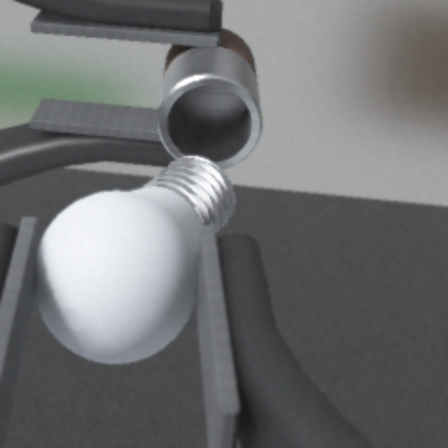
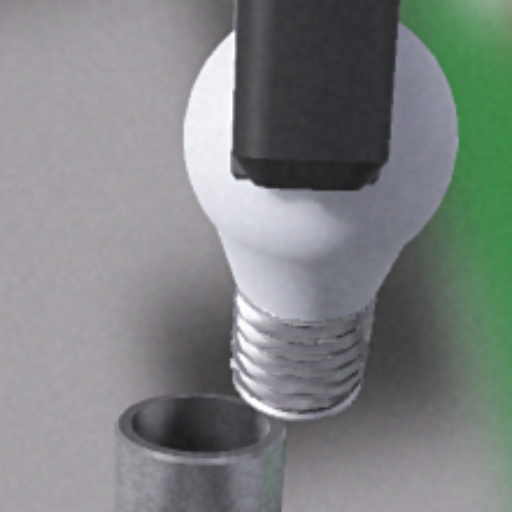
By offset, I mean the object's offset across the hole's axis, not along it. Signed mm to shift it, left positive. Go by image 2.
8 mm
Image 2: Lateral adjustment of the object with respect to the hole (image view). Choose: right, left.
Left
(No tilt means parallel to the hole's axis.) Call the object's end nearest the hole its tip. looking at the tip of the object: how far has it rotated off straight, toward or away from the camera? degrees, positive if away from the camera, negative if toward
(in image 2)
+24°
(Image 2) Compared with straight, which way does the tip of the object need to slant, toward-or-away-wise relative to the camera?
Toward the camera
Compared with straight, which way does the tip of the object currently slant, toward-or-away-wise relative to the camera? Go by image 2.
Away from the camera
